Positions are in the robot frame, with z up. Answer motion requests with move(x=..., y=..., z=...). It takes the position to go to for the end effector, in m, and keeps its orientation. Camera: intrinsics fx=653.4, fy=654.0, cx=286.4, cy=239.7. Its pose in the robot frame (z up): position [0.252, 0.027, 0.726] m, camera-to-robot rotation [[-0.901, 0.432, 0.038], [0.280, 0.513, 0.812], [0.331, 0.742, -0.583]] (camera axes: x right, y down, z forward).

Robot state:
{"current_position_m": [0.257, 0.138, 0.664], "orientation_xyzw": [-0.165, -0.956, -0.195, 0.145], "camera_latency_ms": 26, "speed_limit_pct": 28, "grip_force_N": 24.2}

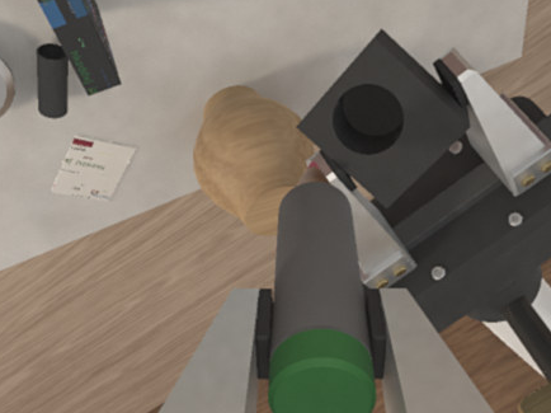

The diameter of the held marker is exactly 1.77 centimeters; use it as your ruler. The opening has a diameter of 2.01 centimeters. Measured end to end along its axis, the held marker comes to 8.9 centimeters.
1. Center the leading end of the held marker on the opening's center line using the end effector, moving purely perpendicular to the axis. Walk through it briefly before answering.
Now at [0.257, 0.138, 0.664]
Move by [-0.016, -0.006, 0.002]
x: 0.257 - 0.016 = 0.241
y: 0.138 - 0.006 = 0.132
z: 0.664 + 0.002 = 0.666
Answer: move(x=0.241, y=0.132, z=0.666)
